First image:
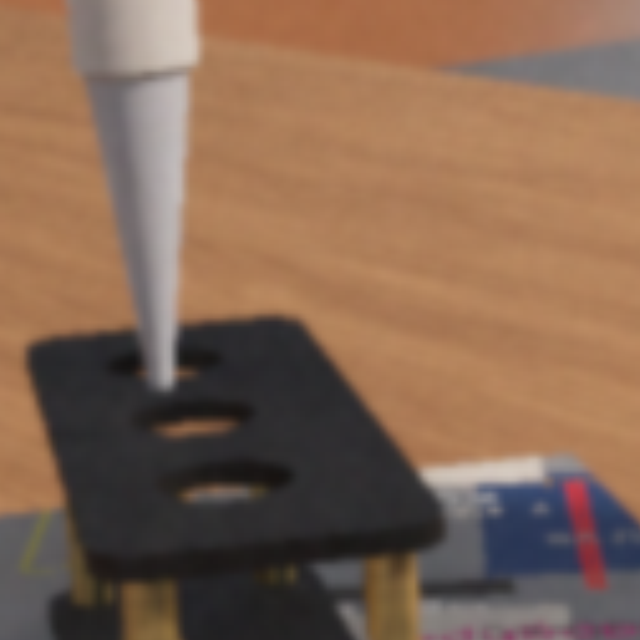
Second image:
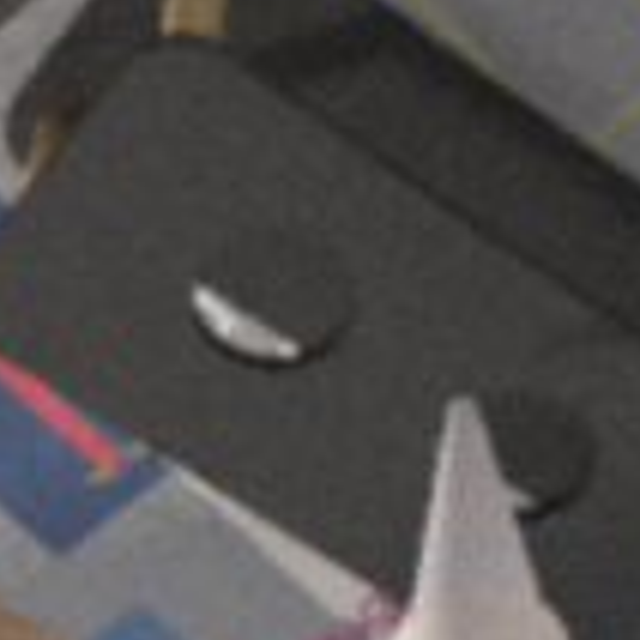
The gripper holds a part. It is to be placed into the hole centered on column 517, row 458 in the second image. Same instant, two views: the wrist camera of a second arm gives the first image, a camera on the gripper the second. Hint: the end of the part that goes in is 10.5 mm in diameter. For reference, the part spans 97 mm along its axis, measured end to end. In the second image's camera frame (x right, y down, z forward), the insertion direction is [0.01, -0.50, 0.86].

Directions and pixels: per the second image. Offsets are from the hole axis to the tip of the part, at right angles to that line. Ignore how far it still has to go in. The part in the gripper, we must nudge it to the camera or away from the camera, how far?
Away from the camera, 9.3 mm.
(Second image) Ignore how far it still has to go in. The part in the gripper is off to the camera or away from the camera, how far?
To the camera, 9.3 mm.
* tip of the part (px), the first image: (161, 386)
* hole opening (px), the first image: (192, 416)
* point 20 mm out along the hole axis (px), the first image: (178, 231)
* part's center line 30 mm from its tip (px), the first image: (138, 95)
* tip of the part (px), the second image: (463, 407)
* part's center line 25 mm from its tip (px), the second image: (475, 588)
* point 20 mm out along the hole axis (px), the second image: (531, 597)
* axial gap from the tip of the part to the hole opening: 5.8 mm
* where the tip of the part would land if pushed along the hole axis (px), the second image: (460, 370)
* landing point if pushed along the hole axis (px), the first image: (165, 441)
